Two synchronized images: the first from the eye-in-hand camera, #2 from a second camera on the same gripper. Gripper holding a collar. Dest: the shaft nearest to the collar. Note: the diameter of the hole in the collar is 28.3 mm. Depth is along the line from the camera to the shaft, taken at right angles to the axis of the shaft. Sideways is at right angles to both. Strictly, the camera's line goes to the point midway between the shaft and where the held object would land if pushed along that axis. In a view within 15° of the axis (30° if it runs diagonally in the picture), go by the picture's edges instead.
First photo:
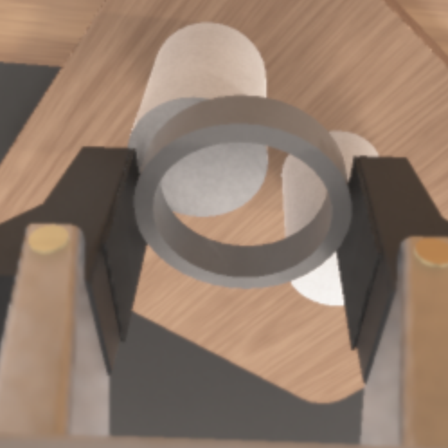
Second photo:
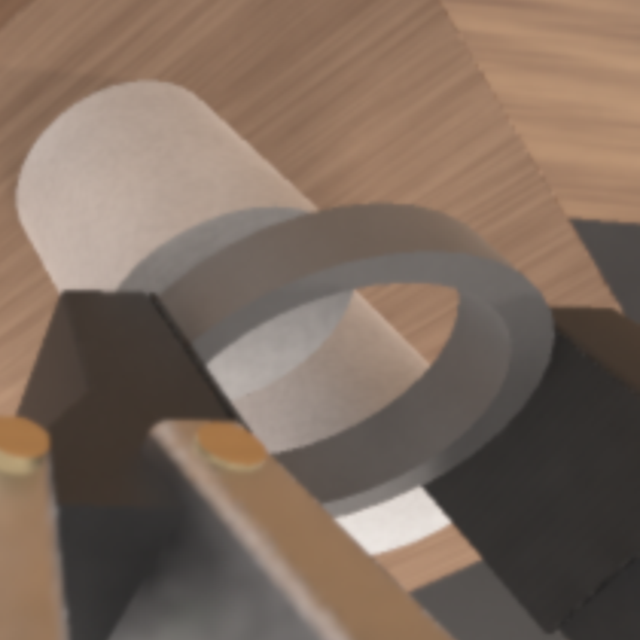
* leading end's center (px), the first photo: (243, 186)
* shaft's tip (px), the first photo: (197, 162)
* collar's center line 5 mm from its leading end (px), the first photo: (242, 205)
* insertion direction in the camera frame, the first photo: [0.02, -0.67, 0.74]
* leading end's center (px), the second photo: (289, 356)
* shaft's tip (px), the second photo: (222, 316)
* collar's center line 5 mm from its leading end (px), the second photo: (312, 389)
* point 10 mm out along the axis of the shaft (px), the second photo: (269, 377)
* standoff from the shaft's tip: 1.2 mm
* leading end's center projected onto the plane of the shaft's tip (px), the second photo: (283, 349)
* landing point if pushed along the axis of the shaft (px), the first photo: (244, 181)
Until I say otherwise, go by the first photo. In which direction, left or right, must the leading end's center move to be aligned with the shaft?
left
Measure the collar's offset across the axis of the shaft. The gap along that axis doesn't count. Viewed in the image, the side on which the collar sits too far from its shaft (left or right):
Right
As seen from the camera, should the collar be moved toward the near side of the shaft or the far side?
near
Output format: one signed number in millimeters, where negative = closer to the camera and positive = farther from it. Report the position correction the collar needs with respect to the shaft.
-3.1
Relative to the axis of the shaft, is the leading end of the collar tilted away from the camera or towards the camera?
towards
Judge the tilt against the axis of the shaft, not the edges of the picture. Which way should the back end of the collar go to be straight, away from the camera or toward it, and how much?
Toward the camera, 3 degrees.
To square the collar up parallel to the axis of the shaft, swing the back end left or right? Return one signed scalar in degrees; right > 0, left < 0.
1
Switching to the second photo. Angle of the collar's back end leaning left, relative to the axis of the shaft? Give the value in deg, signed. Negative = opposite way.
3
